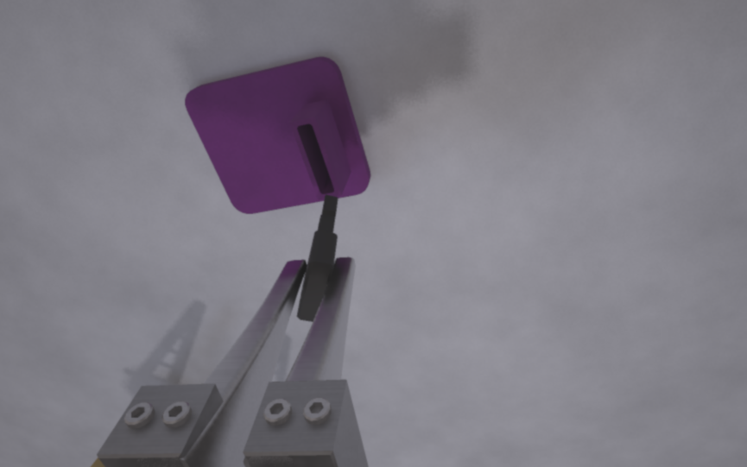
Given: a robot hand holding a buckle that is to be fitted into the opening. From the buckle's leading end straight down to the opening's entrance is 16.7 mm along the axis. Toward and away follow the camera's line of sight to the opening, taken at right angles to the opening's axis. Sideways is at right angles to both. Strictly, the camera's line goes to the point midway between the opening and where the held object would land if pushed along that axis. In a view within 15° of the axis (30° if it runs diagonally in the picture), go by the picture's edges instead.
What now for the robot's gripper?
Tilt the buckle's back end 10.2° left and 9.5° towards the camera, pivoting on its leading end. Twist it 30.2° counterclockwise, as seen from its back end. Shift the buckle 13.9 mm left and 13.3 mm towards the camera. Then slide it straight in.
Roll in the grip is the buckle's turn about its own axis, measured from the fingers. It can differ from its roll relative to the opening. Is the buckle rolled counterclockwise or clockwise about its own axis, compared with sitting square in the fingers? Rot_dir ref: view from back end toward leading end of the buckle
Clockwise
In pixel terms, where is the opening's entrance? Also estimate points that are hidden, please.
(316, 160)
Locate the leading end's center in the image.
(325, 220)
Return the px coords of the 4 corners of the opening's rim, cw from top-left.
(296, 126), (311, 123), (335, 192), (321, 194)
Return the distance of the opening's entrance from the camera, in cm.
19.5 cm
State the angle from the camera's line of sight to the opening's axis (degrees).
27.3°
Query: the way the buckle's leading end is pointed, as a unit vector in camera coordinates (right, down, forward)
[-0.01, -0.71, 0.71]
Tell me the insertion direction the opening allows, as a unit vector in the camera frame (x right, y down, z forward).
[0.07, -0.53, 0.85]
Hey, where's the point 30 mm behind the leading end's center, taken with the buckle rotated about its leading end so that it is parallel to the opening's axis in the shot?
(307, 263)
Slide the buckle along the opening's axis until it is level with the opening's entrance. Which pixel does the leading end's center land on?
(334, 200)
